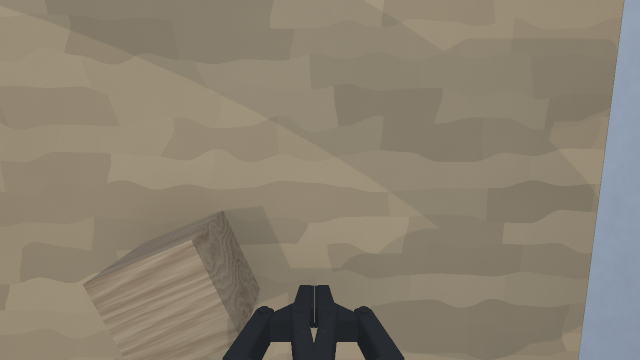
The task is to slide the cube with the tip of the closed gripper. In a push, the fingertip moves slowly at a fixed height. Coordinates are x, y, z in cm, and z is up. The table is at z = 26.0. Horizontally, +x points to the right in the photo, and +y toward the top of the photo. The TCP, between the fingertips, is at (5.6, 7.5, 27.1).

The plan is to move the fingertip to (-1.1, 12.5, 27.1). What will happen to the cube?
It slides, and turns counterclockwise by about 75° (seen from above).

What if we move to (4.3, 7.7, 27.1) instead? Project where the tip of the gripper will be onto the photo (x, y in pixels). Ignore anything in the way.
(289, 291)

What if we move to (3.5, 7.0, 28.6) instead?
(269, 320)

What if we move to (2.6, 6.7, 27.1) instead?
(255, 309)

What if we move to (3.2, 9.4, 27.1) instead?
(267, 259)
